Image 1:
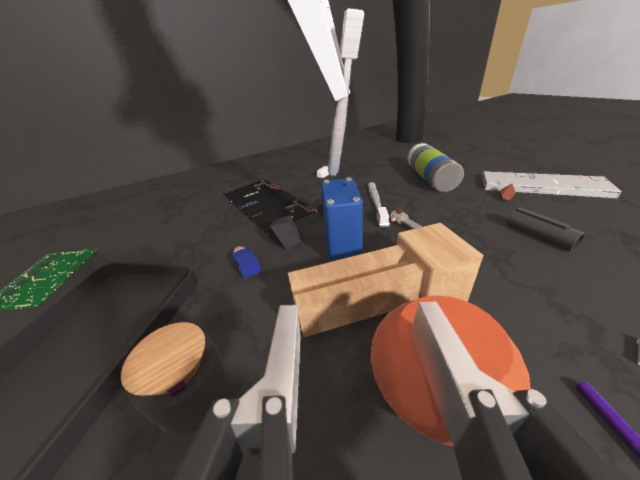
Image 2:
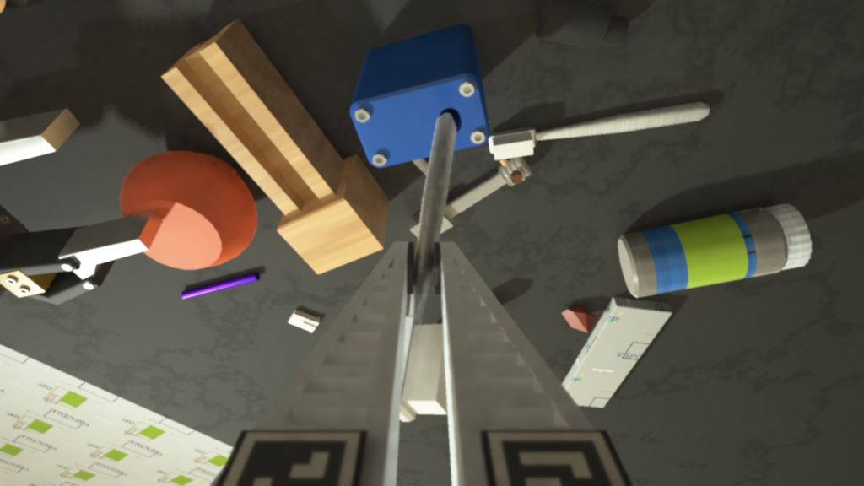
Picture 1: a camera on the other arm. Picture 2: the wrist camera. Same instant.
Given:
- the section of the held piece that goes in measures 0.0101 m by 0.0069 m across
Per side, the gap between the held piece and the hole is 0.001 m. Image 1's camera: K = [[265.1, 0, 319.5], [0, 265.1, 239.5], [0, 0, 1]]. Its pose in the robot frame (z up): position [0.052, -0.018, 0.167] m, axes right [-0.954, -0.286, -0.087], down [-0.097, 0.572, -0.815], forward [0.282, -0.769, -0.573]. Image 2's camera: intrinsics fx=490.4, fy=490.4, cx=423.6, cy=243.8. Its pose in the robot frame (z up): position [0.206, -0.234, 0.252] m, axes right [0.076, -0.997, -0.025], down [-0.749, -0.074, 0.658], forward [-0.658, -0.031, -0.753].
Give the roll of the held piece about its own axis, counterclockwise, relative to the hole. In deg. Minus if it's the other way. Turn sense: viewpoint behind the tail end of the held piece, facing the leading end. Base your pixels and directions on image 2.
+4
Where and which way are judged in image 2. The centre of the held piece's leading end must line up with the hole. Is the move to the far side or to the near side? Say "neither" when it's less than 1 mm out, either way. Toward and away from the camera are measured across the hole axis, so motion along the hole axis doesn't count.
Far side
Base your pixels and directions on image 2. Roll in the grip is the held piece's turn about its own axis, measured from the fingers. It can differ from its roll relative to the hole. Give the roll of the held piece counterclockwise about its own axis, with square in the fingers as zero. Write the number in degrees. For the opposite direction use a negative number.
+20
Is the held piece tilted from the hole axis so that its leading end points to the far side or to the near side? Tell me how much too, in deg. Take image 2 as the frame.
12° to the near side
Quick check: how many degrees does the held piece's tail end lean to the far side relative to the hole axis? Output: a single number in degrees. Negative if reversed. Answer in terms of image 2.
+12
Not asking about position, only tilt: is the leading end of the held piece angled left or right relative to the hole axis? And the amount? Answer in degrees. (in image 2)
7° right
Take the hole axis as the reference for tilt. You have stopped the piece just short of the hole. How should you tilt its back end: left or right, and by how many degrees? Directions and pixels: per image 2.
Right, 7°
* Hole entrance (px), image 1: (340, 185)
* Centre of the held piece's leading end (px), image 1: (332, 174)
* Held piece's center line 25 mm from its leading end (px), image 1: (335, 148)
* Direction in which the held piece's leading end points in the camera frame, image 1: [-0.09, 0.72, 0.69]
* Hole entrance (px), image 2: (450, 121)
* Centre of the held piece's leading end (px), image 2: (447, 119)
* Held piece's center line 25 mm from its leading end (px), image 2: (440, 163)
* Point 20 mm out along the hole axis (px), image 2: (451, 145)
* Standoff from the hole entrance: 11.1 mm
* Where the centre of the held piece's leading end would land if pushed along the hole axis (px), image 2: (447, 106)
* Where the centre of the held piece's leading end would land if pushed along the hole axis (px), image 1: (333, 185)
